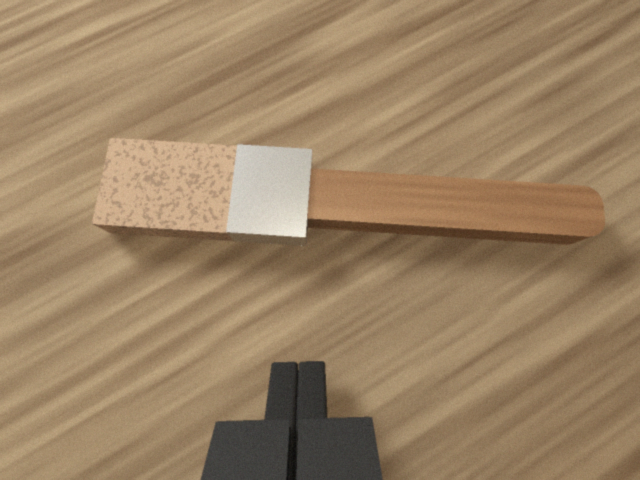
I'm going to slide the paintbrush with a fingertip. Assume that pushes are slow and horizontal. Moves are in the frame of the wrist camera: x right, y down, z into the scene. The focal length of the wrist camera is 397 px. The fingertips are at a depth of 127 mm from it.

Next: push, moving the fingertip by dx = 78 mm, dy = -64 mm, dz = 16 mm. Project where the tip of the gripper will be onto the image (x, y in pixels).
(518, 180)

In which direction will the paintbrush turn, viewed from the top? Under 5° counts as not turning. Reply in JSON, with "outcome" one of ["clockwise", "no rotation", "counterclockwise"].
{"outcome": "counterclockwise"}

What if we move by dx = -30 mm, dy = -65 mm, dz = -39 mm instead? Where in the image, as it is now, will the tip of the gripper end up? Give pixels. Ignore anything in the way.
(153, 135)
